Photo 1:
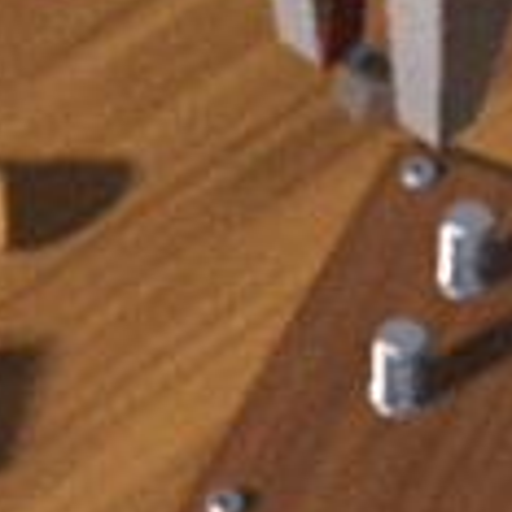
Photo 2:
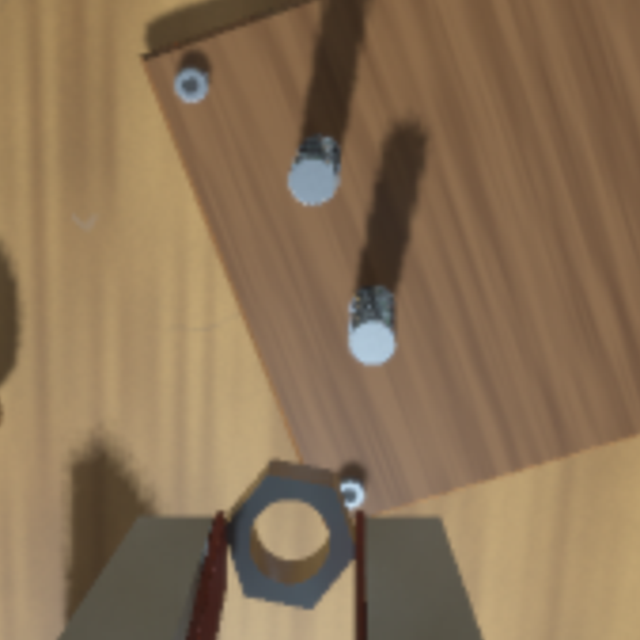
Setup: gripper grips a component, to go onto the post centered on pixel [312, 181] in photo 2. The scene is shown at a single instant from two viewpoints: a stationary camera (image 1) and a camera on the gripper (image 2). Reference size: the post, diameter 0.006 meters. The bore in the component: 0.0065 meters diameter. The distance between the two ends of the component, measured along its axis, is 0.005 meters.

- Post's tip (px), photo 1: (469,217)
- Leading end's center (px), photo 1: (375,105)
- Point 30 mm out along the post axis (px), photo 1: (485,42)
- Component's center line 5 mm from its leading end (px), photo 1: (387,70)
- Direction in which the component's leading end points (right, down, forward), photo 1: [-0.25, 0.70, 0.67]
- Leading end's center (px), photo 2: (293,520)
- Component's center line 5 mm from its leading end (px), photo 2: (289,541)
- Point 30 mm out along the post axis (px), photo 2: (288,277)
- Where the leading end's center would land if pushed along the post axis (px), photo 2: (318,342)
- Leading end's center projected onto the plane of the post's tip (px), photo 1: (361,306)
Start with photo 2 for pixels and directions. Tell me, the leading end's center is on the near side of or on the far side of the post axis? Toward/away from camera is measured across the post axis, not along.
Far side
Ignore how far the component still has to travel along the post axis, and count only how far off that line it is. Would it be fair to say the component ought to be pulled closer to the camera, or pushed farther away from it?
pulled
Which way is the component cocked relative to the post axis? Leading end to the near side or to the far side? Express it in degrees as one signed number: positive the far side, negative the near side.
+17
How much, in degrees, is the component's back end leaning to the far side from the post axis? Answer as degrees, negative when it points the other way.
-17
